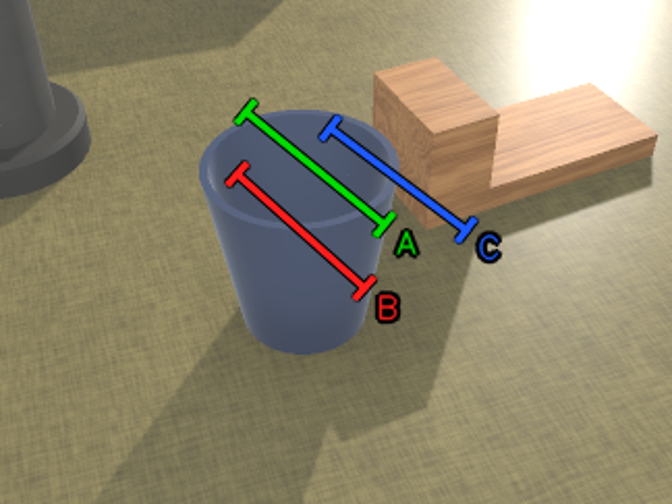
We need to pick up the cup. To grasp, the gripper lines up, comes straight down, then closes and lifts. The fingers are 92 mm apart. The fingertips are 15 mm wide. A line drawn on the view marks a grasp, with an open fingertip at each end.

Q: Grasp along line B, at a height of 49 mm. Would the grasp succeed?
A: Yes
